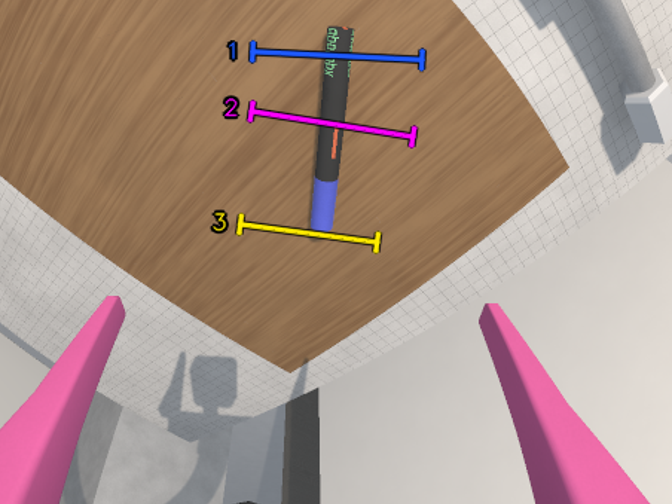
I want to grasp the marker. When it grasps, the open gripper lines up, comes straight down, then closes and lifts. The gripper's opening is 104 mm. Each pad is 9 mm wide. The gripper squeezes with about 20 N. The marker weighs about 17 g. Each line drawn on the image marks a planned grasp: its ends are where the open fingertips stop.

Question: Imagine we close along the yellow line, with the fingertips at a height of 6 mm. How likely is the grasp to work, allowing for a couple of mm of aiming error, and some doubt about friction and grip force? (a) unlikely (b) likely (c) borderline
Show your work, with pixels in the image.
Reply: Open fingertips: (240, 224) and (377, 242)
Way in: clear.
Between the pads: nothing. They close 4 mm to the side of it.
Answer: a
